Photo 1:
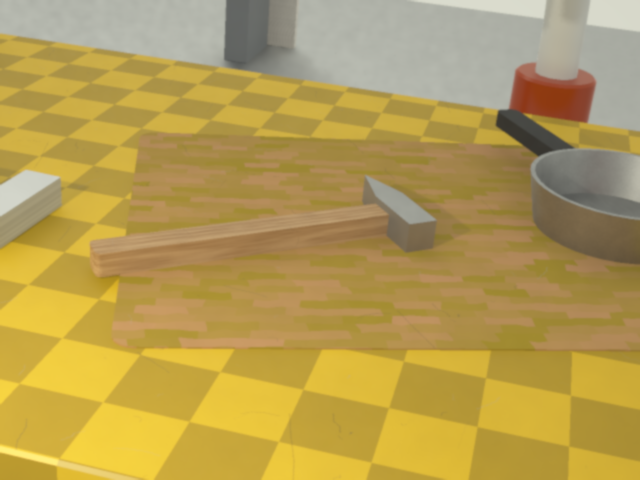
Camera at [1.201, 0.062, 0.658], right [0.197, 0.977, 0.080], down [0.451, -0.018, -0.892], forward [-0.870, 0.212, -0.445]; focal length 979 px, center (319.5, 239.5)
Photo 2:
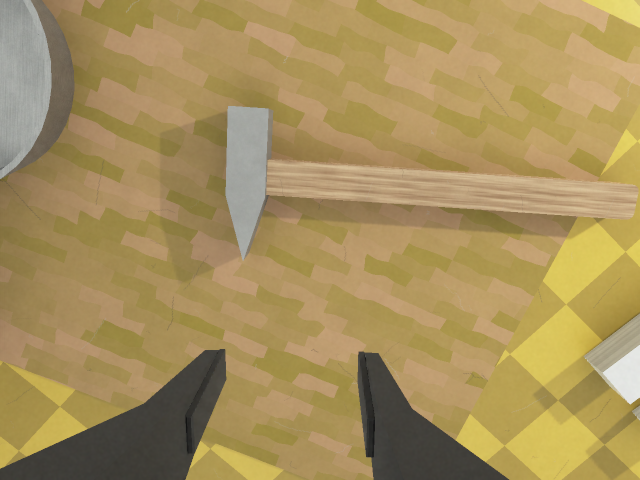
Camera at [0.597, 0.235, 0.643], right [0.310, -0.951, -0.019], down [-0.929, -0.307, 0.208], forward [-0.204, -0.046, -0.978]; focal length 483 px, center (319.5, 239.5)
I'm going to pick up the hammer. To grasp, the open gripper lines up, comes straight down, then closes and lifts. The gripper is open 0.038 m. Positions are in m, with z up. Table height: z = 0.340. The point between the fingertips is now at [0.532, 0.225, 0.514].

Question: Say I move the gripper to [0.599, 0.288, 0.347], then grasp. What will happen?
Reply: It's held firmly, and lifts cleanly.
